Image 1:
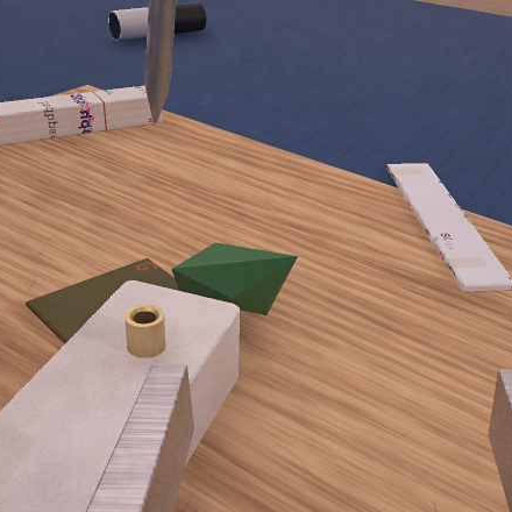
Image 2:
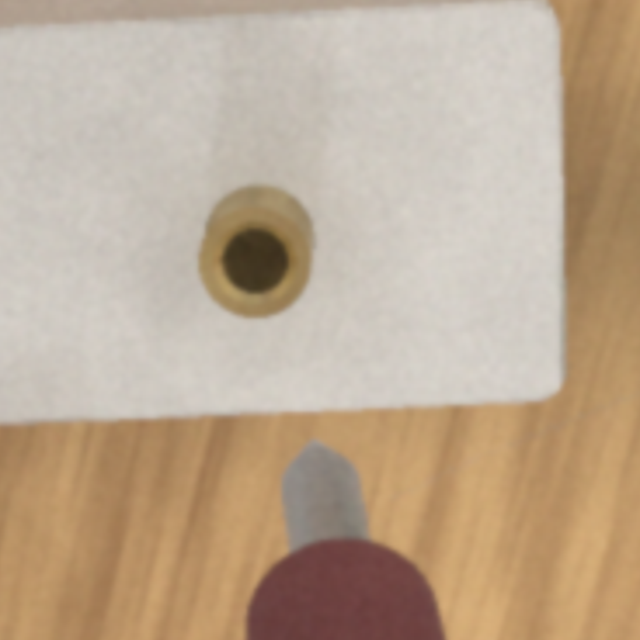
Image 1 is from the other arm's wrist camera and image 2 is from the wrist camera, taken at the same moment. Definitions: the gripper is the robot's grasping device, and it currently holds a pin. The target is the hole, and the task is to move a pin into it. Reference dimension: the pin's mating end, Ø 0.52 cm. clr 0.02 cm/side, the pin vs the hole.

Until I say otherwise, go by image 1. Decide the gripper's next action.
Tilt the pin's tail end 6° left, pivoting on its tip. Shift the pin 4.9 mm left and 3.9 mm closer to the camera. Then guide it straight in.

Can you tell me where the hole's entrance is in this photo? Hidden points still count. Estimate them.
(144, 315)

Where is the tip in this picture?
(155, 122)

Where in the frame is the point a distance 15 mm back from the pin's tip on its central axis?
(159, 49)

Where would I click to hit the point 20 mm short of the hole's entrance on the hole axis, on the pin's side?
(139, 243)

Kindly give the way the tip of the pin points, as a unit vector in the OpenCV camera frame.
[-0.16, 0.83, 0.54]

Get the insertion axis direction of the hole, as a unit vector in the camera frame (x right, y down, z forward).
[-0.06, 0.81, 0.58]

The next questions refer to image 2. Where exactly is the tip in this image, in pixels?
(314, 444)

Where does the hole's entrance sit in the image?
(254, 263)

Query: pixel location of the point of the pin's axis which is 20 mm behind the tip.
(332, 559)

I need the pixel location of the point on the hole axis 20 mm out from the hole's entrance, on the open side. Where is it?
(244, 319)

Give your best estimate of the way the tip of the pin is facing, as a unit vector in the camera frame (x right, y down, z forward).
[-0.02, -0.41, 0.91]

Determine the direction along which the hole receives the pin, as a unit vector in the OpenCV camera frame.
[0.05, -0.34, 0.94]

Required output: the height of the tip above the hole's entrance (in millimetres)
46.7

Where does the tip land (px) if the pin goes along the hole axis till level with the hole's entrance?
(325, 288)

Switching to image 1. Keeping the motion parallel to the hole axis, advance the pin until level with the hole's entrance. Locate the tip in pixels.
(164, 305)
